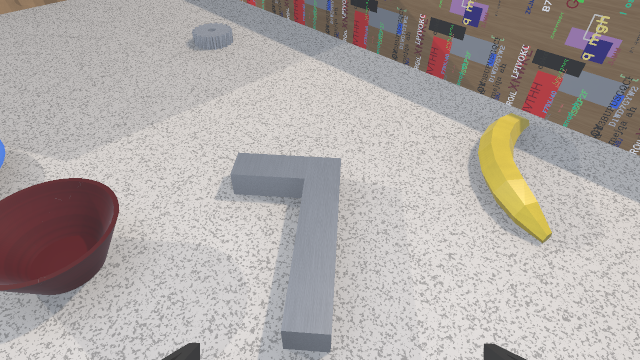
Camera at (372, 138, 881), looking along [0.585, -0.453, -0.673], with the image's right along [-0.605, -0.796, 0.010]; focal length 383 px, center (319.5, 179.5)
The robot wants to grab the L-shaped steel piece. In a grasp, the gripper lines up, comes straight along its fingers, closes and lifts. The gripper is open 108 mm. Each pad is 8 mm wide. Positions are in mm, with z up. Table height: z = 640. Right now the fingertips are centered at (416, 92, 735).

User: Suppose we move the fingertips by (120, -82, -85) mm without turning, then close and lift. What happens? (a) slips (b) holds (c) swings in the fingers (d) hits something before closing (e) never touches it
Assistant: b
